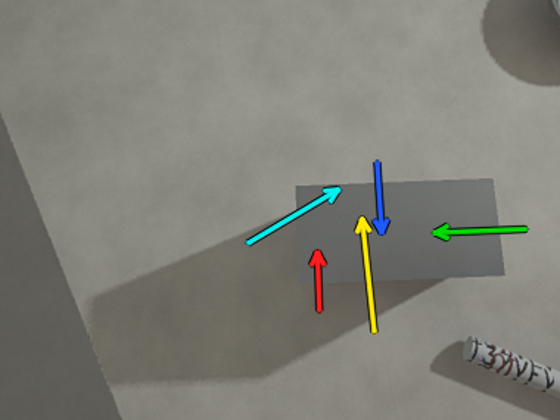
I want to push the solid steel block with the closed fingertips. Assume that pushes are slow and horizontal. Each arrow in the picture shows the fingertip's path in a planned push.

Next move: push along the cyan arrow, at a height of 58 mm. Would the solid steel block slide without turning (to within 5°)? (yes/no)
no

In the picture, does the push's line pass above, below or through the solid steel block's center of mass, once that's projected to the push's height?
Above it

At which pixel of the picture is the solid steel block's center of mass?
(387, 235)

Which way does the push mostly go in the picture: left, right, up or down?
right

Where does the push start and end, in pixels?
From (248, 242) to (337, 189)
